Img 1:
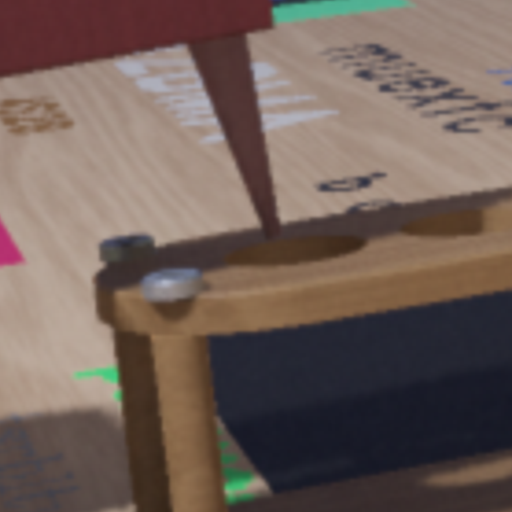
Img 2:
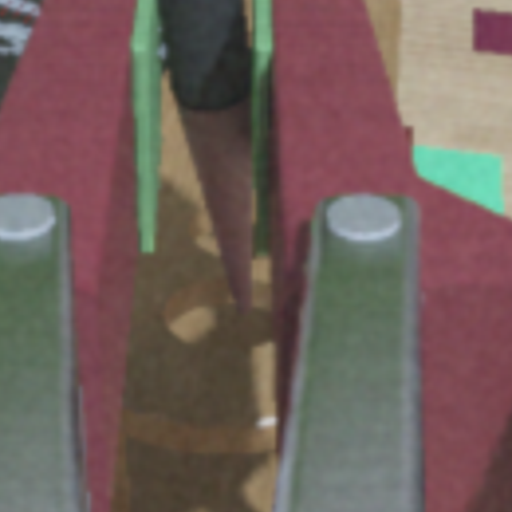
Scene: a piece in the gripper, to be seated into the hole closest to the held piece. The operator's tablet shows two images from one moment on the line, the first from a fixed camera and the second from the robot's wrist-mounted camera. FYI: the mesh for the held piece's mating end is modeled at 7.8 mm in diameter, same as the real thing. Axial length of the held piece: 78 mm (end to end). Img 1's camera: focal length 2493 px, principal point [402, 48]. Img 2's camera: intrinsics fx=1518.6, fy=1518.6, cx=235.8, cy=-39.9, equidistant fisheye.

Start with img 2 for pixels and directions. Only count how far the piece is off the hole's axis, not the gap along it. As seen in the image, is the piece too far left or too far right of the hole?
Too far right
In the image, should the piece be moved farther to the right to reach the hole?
No
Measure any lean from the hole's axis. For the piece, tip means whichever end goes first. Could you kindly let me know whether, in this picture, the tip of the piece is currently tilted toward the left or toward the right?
The tip is tilted toward the right.
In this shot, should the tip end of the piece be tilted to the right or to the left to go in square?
It should be tilted to the left.
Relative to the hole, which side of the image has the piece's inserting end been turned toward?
Right
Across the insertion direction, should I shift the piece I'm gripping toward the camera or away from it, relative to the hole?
I should shift it away from the camera.
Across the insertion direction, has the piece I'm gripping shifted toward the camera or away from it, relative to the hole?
It has shifted toward the camera.
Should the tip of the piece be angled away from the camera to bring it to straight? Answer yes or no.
no
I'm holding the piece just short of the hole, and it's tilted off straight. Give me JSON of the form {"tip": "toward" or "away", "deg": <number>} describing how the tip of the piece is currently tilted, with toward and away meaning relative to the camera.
{"tip": "away", "deg": 8}
